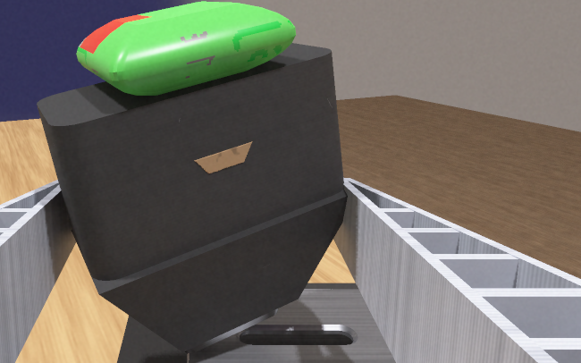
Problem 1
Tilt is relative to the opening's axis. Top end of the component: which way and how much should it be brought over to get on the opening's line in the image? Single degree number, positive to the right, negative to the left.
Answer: 9°
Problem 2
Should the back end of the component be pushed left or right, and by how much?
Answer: Right, 9°
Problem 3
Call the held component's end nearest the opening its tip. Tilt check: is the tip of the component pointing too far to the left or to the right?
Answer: right
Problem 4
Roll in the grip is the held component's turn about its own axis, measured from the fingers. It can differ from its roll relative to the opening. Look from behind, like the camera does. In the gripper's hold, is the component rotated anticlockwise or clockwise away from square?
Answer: It's rotated anticlockwise by 24 degrees.
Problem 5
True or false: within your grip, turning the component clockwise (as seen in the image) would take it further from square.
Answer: False
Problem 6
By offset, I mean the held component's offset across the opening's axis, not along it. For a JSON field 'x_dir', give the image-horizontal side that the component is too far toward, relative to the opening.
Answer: left
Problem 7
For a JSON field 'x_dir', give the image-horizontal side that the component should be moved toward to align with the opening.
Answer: right
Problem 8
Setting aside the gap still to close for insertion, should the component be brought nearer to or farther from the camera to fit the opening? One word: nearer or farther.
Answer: farther
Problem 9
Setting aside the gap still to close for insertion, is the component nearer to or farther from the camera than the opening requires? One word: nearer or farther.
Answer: nearer
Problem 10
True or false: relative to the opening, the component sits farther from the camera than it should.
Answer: False
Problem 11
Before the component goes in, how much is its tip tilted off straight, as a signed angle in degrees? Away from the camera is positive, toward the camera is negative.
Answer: +7°
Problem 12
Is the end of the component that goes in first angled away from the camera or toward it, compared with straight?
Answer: away
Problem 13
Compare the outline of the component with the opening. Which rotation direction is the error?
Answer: Counterclockwise
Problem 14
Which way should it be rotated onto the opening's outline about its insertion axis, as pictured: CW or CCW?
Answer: CW
